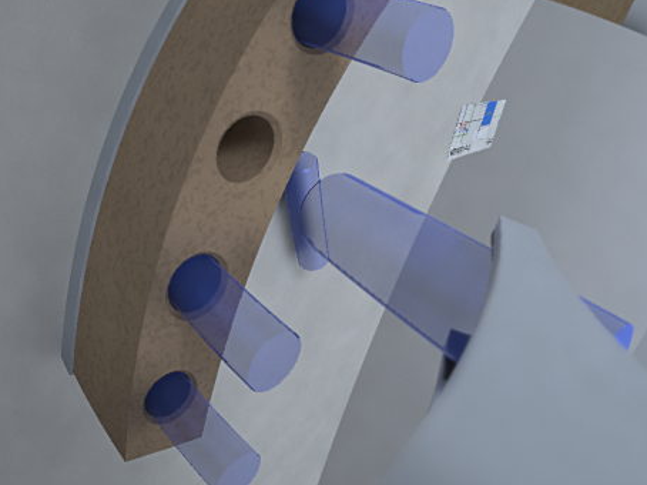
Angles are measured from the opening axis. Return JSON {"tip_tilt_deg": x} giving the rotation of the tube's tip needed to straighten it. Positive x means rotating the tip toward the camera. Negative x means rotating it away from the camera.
{"tip_tilt_deg": 17}
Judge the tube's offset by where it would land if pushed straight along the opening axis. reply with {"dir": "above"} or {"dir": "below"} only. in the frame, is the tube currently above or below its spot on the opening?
{"dir": "below"}
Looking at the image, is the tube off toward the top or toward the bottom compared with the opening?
It's off toward the bottom of the image.
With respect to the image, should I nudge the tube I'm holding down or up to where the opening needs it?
up
